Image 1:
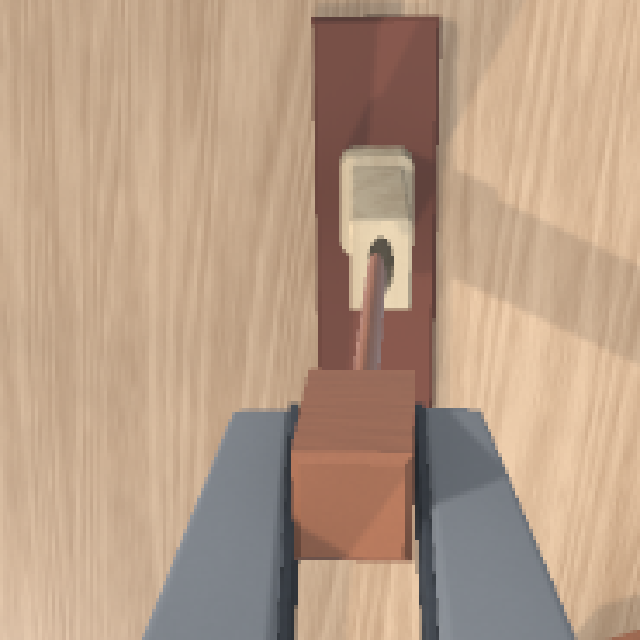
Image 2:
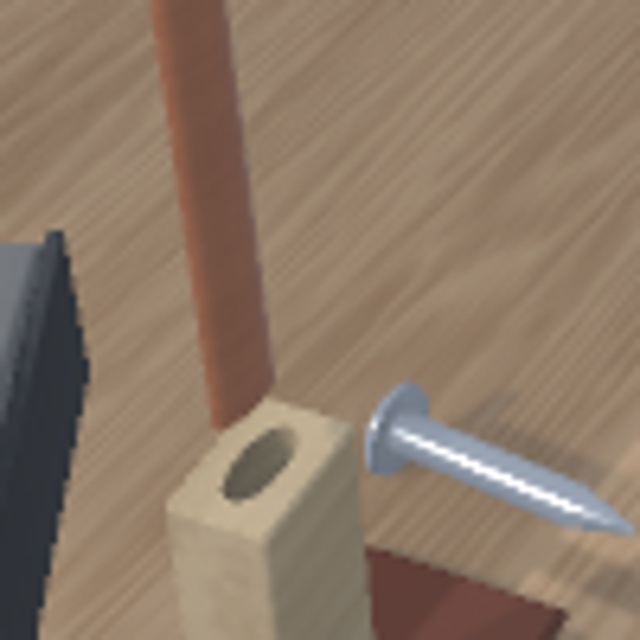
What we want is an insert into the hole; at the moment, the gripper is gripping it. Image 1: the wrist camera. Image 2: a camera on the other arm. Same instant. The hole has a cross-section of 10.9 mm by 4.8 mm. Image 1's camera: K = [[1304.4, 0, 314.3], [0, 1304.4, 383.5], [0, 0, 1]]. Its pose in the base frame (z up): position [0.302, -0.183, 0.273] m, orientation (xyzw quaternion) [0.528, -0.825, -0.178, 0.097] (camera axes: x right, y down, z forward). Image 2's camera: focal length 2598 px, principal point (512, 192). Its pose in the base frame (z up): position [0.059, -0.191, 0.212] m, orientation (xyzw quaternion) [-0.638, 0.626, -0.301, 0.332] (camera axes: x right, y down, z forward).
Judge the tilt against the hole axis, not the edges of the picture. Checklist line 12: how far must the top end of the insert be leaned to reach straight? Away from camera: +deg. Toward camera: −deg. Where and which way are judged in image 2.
-3°

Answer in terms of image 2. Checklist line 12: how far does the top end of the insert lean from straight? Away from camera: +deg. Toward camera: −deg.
3°

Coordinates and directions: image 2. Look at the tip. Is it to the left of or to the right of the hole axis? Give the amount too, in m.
left, 0.0008 m

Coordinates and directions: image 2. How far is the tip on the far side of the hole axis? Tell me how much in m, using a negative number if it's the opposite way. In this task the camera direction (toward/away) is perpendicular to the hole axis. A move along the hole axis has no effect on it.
0.0006

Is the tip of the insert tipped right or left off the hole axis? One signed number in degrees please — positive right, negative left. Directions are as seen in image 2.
1

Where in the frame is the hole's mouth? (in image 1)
(380, 266)

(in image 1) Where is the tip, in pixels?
(375, 279)

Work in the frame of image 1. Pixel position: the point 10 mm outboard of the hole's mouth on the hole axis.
(382, 284)

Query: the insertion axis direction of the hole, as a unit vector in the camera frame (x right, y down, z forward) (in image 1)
[0.03, -0.40, 0.92]

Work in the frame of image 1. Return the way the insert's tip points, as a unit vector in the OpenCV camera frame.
[0.07, -0.36, 0.93]

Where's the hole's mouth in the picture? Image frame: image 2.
(260, 463)

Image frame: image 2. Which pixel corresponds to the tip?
(243, 399)

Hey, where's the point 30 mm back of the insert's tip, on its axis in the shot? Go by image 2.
(204, 116)

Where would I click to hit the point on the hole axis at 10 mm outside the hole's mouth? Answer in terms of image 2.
(250, 381)

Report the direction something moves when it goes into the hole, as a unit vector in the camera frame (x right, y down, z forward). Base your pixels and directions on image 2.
[0.03, 0.80, 0.60]

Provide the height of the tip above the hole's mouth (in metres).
0.0075 m

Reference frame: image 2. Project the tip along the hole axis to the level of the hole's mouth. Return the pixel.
(251, 460)

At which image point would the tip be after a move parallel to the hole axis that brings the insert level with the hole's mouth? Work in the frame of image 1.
(375, 266)

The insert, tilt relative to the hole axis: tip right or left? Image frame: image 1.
right

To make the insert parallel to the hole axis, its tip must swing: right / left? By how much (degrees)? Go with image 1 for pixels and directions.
left, 2°
